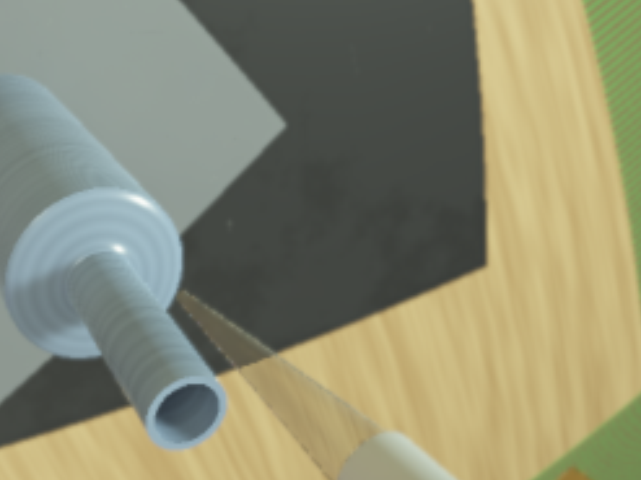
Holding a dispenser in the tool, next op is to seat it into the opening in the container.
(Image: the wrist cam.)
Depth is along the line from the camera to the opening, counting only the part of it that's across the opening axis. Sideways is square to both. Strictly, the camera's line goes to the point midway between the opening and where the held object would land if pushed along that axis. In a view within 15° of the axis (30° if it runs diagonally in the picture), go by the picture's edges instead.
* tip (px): (181, 295)

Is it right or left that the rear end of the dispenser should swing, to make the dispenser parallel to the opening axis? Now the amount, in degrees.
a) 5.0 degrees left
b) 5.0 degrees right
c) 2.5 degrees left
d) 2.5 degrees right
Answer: a

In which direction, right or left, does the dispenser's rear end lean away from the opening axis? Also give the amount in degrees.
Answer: right, 5.0 degrees
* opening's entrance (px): (187, 413)

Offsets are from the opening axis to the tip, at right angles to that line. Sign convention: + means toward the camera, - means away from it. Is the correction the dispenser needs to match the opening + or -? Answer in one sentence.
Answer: The correction is -.

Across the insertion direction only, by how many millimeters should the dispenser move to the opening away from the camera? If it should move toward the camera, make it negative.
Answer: +25.0 mm
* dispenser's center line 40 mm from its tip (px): (351, 451)

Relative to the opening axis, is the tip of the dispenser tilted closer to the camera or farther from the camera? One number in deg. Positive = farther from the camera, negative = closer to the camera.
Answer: +0.9
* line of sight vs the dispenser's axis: 34.7 degrees
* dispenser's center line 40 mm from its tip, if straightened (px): (325, 478)
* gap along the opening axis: 10.3 mm
